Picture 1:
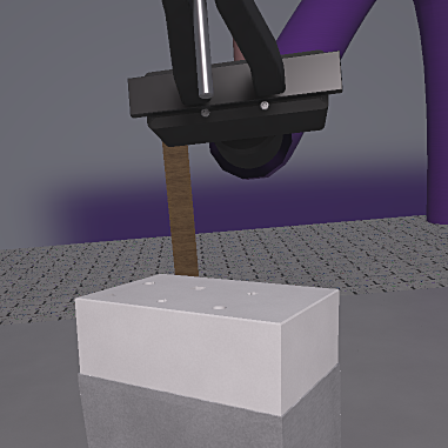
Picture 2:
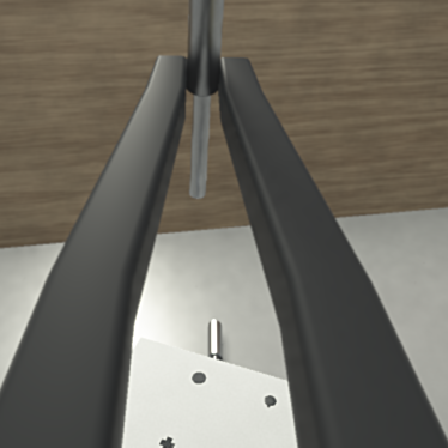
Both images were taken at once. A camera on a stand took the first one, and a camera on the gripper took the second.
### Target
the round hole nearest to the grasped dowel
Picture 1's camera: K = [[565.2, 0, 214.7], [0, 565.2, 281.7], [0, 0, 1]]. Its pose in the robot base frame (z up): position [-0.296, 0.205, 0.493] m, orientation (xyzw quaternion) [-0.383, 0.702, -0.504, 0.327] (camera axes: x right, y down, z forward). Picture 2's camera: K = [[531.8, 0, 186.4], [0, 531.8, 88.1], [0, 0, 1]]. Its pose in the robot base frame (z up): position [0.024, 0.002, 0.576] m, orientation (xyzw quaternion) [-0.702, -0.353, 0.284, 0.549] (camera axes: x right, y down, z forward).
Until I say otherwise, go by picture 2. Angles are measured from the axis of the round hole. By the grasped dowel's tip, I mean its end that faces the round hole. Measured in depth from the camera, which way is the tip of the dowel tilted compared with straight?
Away from the camera
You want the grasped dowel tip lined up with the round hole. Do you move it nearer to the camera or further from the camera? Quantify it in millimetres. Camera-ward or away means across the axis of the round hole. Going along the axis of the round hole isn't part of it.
further, 0.1 mm
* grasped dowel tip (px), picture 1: [206, 96]
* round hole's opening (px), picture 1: [219, 307]
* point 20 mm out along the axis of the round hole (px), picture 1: [218, 257]
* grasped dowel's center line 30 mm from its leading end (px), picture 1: [200, 15]
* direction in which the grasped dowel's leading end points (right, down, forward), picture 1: [0.08, 1.00, -0.01]
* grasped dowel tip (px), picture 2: [197, 194]
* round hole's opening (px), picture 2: [199, 377]
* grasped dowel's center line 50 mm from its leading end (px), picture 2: [203, 59]
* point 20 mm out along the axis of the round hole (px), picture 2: [196, 336]
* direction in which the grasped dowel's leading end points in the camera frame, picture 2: [-0.03, 0.87, 0.50]
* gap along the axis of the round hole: 79.3 mm
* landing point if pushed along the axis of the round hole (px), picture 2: [206, 377]
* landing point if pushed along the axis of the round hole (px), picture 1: [211, 307]
